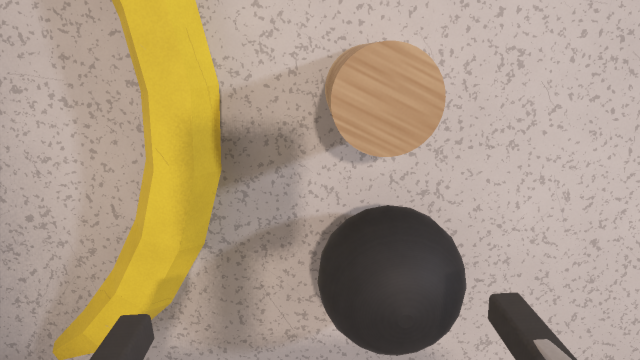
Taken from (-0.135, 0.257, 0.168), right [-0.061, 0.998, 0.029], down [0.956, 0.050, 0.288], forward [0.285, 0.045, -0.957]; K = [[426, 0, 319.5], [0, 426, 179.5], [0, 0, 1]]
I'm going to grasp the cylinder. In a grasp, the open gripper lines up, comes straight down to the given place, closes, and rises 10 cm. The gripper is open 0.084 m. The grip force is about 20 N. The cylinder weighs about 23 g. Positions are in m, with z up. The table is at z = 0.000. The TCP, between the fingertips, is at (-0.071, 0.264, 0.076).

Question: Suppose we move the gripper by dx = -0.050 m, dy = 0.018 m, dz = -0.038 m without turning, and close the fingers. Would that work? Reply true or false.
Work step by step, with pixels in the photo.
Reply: Open fingertips: (248, 110) and (522, 96)
Their height above the table: 0.038 m
Way in: clear.
The fingers overlap it by 0.005 m from their tips.
Width at the pads: 0.033 m
Once gripped, the pads press on it head-on.
Weight: about 23 g
Center of mass: (377, 94), 0.001 m horizontally from the middle of where it's gripped
The pads can hold that.
Answer: true

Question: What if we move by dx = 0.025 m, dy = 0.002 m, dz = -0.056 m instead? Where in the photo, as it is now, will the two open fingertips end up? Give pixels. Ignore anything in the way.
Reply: (212, 294) and (425, 282)

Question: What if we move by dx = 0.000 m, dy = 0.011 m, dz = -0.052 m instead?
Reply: (232, 240) and (460, 227)

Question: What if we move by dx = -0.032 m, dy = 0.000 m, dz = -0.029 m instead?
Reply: (182, 173) and (466, 157)
